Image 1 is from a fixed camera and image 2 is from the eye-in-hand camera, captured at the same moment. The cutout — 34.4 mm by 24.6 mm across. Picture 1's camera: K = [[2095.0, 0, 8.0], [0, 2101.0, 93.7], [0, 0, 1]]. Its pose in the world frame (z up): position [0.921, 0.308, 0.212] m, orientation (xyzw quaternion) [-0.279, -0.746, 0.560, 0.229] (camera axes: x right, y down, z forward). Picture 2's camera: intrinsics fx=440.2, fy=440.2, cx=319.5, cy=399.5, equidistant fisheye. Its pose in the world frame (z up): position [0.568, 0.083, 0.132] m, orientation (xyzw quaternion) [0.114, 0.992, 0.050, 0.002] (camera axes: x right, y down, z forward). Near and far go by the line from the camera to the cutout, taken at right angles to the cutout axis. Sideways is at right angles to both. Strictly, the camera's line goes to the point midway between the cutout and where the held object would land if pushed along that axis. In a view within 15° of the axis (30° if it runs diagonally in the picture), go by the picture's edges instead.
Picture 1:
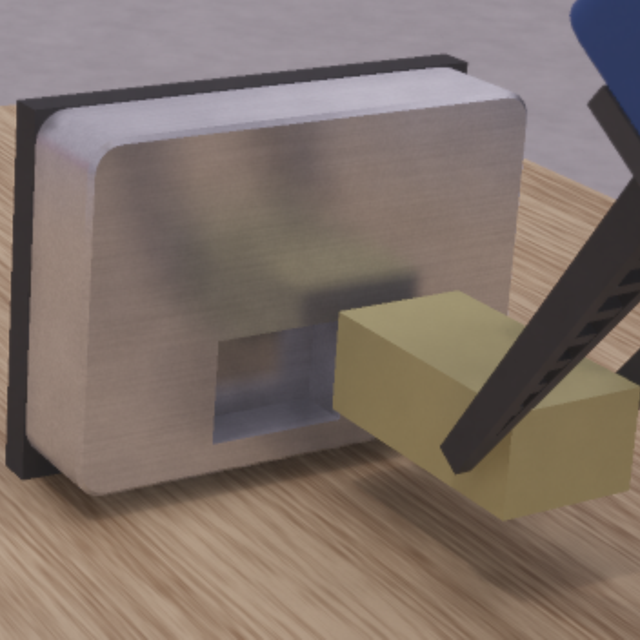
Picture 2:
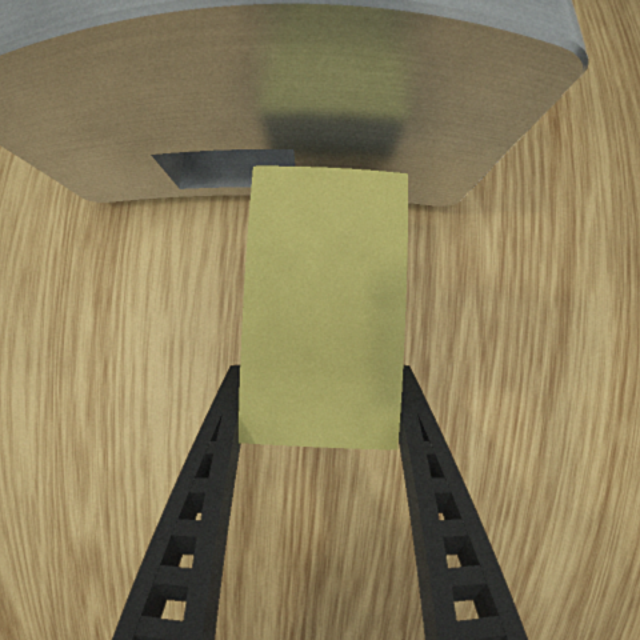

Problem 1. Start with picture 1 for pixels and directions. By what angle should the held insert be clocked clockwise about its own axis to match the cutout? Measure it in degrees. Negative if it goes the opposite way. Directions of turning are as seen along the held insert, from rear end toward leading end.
0

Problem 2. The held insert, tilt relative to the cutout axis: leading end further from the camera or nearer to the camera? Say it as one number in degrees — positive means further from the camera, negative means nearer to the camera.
0

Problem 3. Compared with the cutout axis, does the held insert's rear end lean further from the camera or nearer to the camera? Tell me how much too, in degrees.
0°

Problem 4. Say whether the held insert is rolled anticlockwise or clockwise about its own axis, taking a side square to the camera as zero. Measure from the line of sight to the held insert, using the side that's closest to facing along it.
anticlockwise

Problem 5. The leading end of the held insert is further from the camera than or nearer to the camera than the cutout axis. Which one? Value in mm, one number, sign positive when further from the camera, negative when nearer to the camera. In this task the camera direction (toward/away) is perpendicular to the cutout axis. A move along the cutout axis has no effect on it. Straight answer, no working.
17.8

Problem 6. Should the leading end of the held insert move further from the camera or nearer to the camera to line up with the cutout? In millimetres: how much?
nearer, 17.8 mm

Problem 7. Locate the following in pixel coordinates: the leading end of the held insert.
(395, 348)

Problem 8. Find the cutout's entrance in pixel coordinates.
(280, 381)

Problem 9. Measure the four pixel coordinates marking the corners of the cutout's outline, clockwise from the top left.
(218, 341), (347, 319), (339, 419), (212, 444)

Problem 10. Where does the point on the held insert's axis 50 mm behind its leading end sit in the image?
(543, 435)

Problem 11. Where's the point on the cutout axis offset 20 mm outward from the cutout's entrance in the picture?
(332, 415)

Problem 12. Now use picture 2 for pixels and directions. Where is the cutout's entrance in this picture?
(229, 170)

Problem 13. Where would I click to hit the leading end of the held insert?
(329, 187)

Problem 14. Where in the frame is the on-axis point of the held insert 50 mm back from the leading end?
(320, 398)

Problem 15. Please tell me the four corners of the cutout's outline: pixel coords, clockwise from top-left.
(150, 154), (293, 149), (297, 187), (179, 189)

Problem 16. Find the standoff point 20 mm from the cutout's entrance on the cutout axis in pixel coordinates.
(222, 242)

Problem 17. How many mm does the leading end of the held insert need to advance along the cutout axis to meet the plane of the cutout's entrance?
7.1 mm

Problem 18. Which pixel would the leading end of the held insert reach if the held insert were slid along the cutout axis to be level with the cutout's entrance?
(331, 161)

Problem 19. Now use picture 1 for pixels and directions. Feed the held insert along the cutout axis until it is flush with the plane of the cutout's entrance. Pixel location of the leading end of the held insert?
(377, 337)
